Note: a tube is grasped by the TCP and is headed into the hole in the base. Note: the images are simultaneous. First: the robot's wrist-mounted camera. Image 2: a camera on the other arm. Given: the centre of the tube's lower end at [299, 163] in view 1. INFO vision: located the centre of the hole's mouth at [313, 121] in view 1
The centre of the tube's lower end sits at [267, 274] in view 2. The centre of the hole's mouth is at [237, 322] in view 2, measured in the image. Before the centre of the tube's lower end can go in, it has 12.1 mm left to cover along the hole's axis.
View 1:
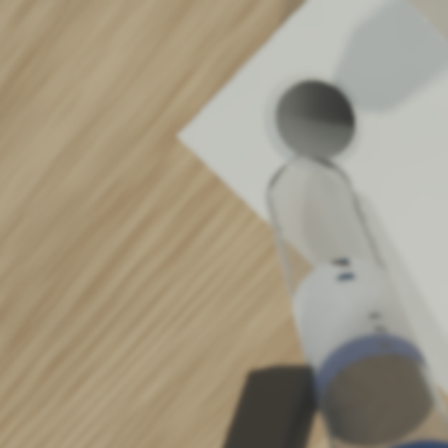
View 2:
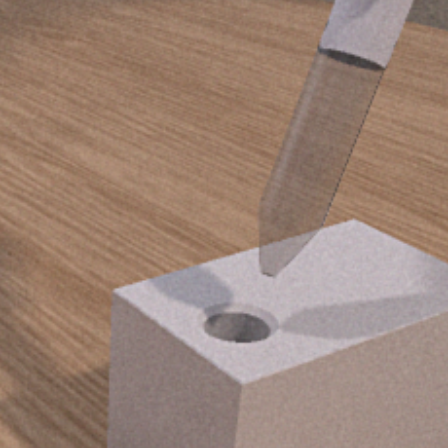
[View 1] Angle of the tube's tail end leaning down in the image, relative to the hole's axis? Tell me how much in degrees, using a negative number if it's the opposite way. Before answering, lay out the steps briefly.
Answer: Tip at [299, 163]
50 mm back along its center line: [352, 321]
If it were straight, that would be at [192, 245]
The difference has a component of 88.8 px down in the image
At about 7.36 px/mm, that's 88.8 / 7.36 = 12.1 mm
Its tail end leans asin(12.1 / 50) = 14° that way, so its tip points up in the image
So: +14

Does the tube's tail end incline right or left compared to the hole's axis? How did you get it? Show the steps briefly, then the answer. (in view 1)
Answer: Tip at [299, 163]
50 mm back along its center line: [352, 321]
If it were straight, that would be at [192, 245]
The difference has a component of 138.9 px right
At about 7.67 px/mm, that's 138.9 / 7.67 = 18.1 mm
Its tail end leans asin(18.1 / 50) = 21° that way, so its tip points left
So: Right

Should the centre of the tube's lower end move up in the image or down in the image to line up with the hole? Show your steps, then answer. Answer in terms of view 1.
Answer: Tip at [299, 163], hole at [313, 121]
Gap along the axis ≈ 12.1 mm
Pushed straight in, it lands at [316, 150]
Its miss has a component of 28.4 px down in the image
Scale that way ≈ 5.52 px/mm
Offset = 28.4 / 5.52 = 5.1 mm
So: Up
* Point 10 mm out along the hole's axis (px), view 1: [298, 131]
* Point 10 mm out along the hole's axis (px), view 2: [242, 281]
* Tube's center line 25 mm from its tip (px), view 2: [312, 159]
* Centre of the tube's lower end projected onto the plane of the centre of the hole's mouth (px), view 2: [260, 323]

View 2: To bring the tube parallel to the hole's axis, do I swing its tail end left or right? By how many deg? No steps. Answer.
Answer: 14° left

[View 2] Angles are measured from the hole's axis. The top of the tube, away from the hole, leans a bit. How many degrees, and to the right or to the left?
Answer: 14° to the right

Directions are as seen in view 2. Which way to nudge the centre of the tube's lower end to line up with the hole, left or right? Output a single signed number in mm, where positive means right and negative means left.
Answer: -5.1

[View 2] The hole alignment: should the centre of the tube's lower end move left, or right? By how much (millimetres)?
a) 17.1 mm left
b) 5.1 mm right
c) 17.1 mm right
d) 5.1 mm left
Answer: d
